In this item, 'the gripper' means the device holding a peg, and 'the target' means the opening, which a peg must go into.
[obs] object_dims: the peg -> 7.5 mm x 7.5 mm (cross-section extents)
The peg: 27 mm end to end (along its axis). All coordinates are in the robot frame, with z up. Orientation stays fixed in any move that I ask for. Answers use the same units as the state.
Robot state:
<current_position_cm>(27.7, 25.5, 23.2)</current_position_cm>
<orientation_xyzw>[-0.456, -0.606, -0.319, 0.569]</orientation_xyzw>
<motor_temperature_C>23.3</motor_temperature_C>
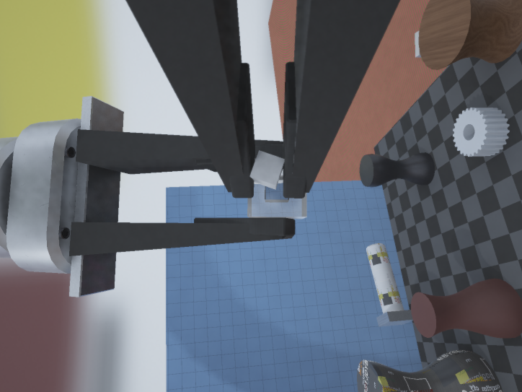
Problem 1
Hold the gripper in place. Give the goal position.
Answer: (27.7, 25.5, 23.2)
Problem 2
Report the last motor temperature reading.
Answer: 23.3 C
